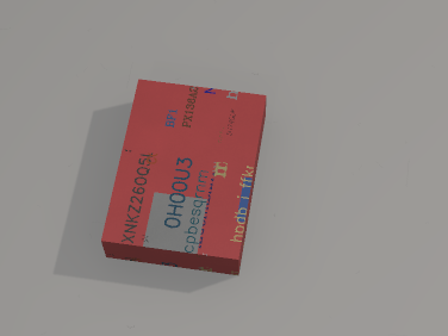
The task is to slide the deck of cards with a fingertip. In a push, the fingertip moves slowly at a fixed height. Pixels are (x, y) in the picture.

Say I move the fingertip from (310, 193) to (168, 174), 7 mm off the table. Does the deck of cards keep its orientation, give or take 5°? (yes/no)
yes
